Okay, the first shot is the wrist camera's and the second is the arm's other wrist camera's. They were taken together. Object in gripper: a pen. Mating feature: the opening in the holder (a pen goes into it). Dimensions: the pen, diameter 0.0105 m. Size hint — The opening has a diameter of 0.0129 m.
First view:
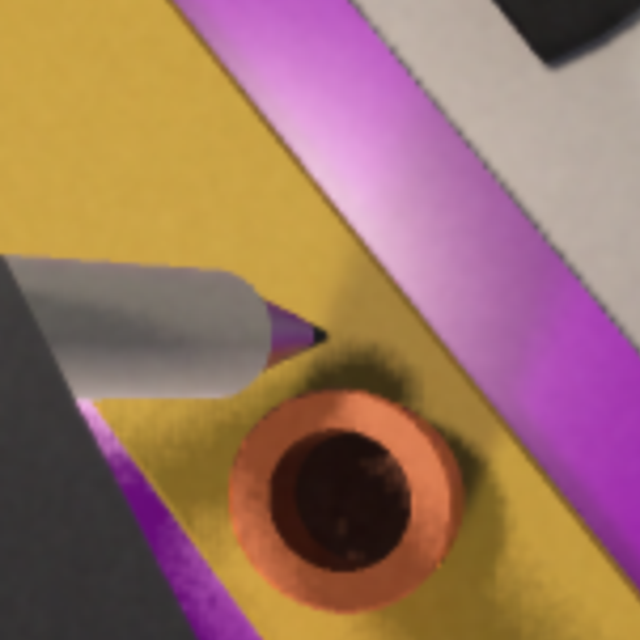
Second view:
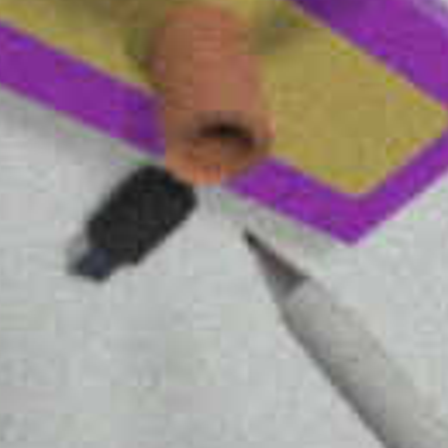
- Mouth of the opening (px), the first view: [339, 499]
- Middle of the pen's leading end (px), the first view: [323, 336]
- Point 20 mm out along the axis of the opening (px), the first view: [320, 503]
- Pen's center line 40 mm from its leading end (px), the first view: [98, 330]
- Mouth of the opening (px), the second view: [218, 148]
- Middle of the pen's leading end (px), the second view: [244, 231]
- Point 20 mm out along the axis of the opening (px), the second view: [237, 232]
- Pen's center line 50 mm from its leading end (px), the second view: [401, 418]
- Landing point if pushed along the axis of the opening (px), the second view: [236, 197]
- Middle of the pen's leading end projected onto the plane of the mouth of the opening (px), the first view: [331, 340]

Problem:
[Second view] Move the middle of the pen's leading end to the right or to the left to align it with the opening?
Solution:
Left

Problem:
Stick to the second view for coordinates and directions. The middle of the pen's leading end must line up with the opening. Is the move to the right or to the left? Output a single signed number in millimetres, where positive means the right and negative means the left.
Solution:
-1

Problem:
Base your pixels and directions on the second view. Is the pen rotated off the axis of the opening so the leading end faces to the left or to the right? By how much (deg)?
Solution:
Left, 20°

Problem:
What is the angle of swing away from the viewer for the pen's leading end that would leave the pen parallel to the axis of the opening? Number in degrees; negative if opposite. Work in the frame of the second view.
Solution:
-3

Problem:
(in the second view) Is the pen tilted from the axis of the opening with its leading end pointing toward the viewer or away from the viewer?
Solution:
Away

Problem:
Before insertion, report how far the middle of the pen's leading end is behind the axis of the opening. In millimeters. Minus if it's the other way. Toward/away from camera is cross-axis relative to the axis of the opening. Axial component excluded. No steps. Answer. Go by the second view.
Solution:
14

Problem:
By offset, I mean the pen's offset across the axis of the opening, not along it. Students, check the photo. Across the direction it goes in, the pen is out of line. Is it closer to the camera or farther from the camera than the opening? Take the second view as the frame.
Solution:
Farther
